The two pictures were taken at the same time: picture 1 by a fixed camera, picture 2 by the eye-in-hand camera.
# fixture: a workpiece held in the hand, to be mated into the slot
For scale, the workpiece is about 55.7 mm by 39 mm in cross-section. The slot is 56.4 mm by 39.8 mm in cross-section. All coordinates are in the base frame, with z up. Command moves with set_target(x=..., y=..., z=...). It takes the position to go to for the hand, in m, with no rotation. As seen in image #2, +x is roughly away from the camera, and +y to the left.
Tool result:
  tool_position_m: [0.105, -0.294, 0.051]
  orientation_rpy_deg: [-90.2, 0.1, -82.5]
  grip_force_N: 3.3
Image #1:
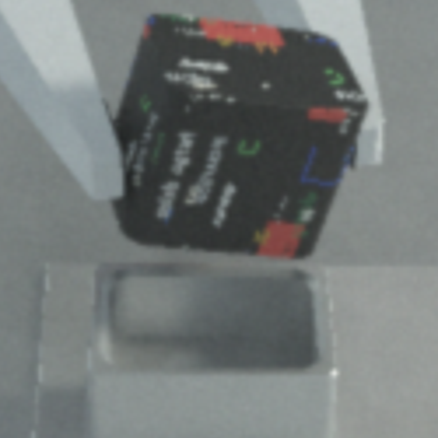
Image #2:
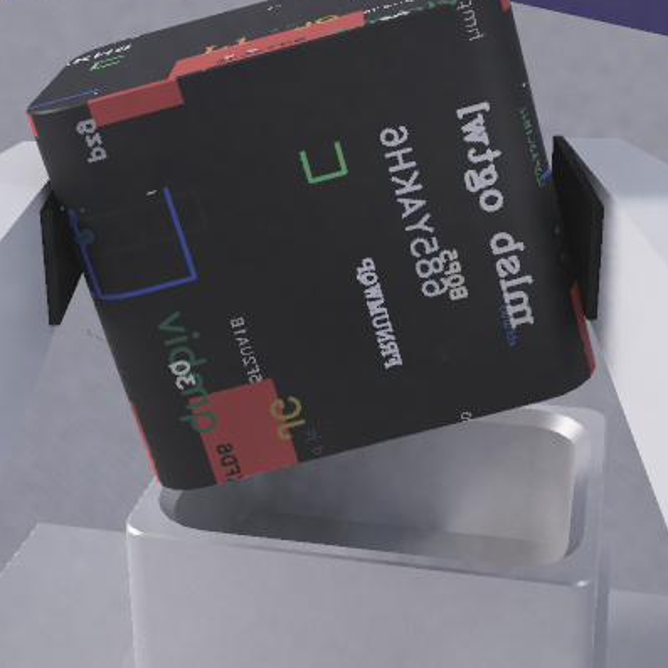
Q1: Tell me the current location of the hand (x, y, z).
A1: [0.105, -0.294, 0.051]
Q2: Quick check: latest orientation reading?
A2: [-90.2, 0.1, -82.5]
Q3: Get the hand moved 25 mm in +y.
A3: set_target(x=0.105, y=-0.269, z=0.051)
